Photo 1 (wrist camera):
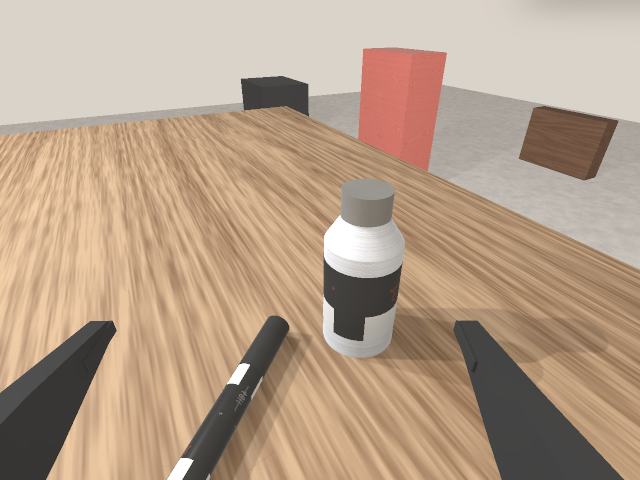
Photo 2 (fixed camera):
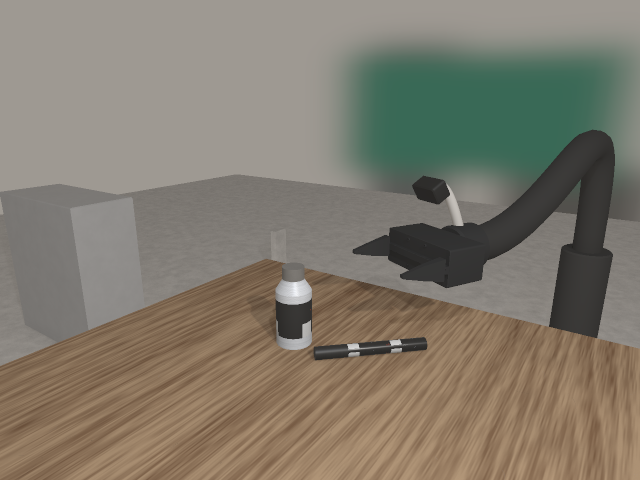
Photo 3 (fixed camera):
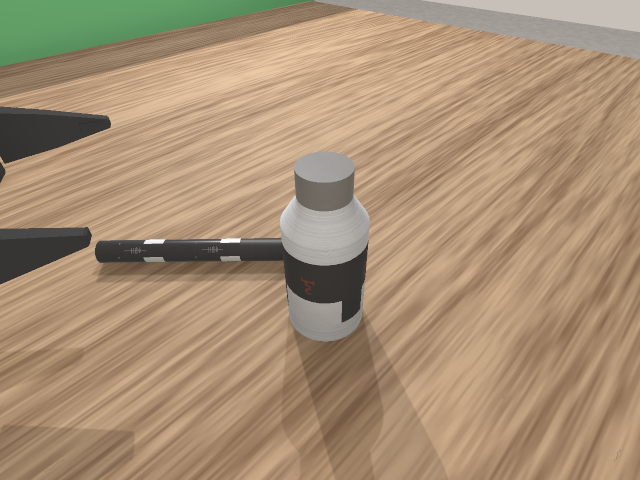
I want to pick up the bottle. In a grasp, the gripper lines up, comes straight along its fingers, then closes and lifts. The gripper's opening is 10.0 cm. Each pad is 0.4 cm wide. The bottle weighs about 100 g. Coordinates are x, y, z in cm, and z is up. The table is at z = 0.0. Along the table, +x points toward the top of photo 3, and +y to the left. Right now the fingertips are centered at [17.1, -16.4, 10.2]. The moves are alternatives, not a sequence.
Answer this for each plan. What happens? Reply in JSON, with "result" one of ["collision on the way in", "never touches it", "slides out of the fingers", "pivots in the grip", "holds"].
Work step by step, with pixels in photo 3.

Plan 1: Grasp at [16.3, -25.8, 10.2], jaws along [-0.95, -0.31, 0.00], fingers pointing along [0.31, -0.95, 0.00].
Open fingertips: [275, 128] and [338, 242]
Their height above the table: 10.2 cm
Way in: clear.
The fingers overlap it by 0.2 cm from their tips.
They meet a corner or a slope.
That's too steep for friction to hold.
Answer: {"result": "slides out of the fingers"}

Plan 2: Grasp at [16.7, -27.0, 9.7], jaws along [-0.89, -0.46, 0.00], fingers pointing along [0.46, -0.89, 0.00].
Open fingertips: [283, 137] and [388, 241]
Their height above the table: 9.7 cm
Way in: clear.
The fingers overlap it by 1.4 cm from their tips.
Width at the pads: 2.7 cm
Once gripped, the pads press on it head-on.
Weight: about 100 g
Center of mass: [325, 258]
The pads can hold that.
Answer: {"result": "holds"}

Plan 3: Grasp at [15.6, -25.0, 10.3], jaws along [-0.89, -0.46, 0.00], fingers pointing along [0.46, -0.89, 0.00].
Open fingertips: [243, 135] and [336, 248]
Their height above the table: 10.3 cm
Way in: clear.
Between the pads: nothing. They close 0.8 cm short of it.
Answer: {"result": "never touches it"}

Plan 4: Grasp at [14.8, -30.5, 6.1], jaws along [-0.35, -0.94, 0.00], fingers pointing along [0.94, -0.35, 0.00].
Open fingertips: [305, 238] and [508, 286]
Their height above the table: 6.1 cm
Way in: a finger hits the bottle at [293, 259].
Answer: {"result": "collision on the way in"}

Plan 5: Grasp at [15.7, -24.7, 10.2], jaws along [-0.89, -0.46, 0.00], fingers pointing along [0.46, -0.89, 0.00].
Open fingertips: [238, 135] and [328, 247]
Their height above the table: 10.2 cm
Way in: clear.
Between the pads: nothing. They close 1.1 cm short of it.
Answer: {"result": "never touches it"}
